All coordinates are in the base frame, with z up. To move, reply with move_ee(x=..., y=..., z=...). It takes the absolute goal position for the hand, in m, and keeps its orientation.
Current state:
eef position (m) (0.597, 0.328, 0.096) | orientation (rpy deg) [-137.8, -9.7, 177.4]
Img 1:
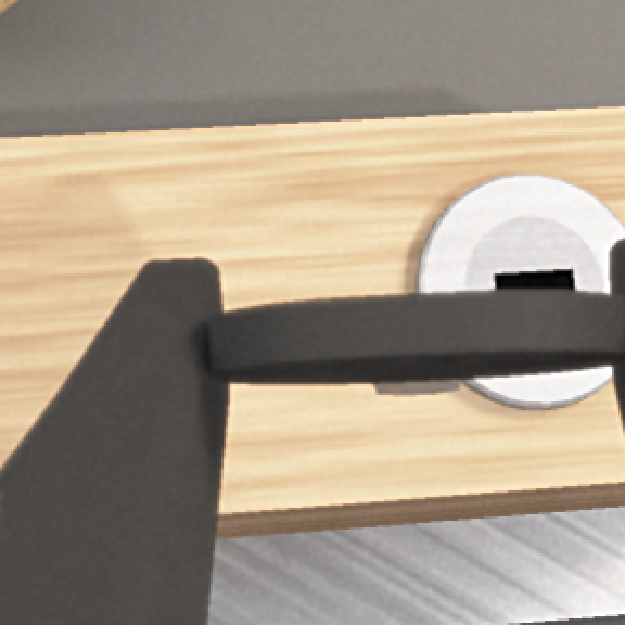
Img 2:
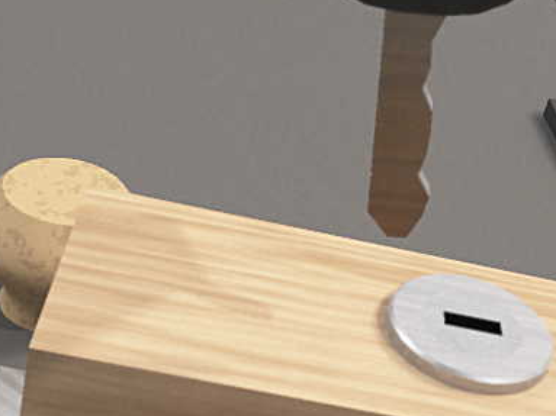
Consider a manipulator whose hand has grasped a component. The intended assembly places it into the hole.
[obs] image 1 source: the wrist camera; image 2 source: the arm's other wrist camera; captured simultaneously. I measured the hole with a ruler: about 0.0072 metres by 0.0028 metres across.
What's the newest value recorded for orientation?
[-137.8, -9.7, 177.4]
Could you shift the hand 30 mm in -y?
move_ee(x=0.597, y=0.298, z=0.096)
